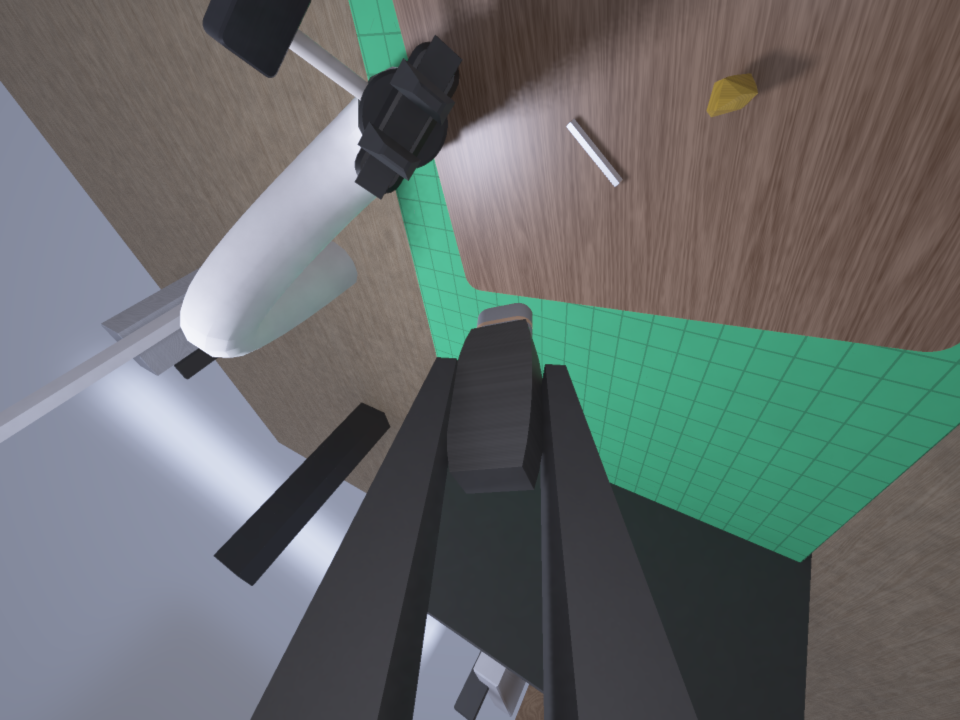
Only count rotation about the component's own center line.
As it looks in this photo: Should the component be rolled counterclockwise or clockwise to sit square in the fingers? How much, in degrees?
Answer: 19° clockwise

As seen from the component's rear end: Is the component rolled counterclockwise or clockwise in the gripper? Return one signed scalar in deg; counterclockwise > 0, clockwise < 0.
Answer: 19

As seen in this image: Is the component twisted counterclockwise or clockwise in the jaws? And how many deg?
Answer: 19° counterclockwise
